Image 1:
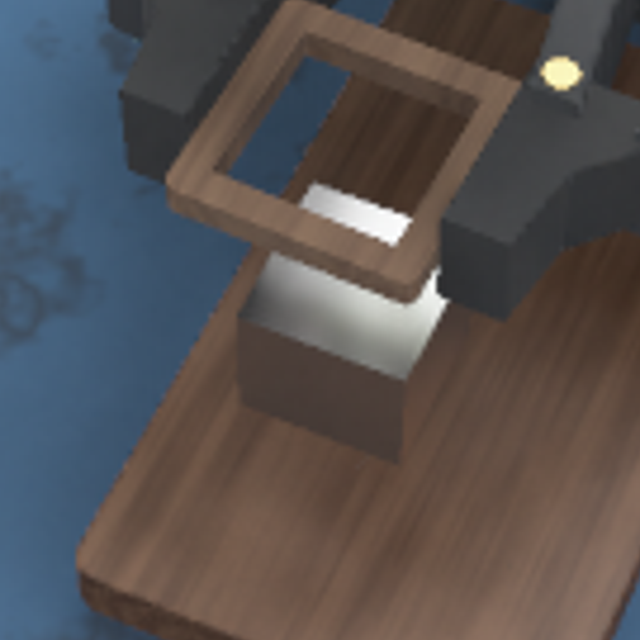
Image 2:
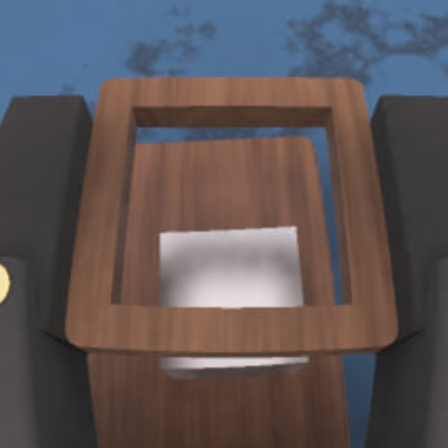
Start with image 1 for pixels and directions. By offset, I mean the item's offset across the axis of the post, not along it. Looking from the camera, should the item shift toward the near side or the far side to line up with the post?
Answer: Far side
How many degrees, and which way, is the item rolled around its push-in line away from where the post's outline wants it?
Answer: 3° clockwise.
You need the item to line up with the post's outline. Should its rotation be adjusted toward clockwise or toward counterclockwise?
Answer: It should be adjusted toward counterclockwise.
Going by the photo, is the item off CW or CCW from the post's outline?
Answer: It's off 3° CW.
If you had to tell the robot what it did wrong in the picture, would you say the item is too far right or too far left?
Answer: I'd say it's too far left.
